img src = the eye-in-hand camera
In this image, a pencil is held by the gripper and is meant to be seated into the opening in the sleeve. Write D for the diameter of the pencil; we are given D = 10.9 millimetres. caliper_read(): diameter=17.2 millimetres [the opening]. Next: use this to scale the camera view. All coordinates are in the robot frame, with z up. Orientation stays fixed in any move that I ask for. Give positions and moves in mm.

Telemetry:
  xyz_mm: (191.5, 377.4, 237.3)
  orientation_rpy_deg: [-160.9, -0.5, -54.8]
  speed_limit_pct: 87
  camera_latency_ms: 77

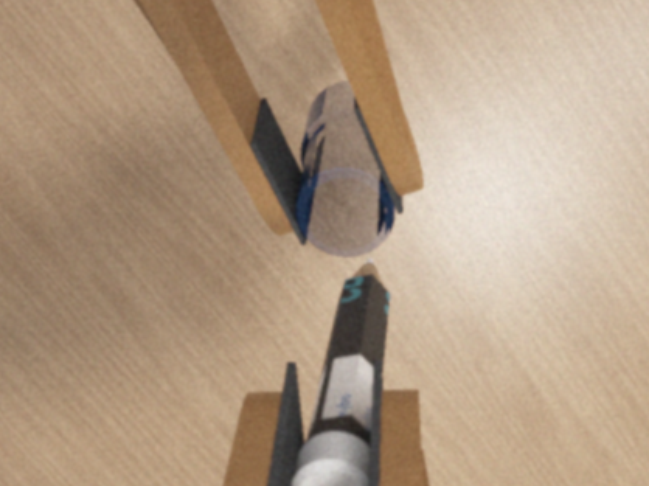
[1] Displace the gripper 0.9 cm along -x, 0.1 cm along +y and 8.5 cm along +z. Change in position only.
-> (-9.0, 1.0, 85.0)
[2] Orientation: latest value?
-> [-160.9, -0.5, -54.8]
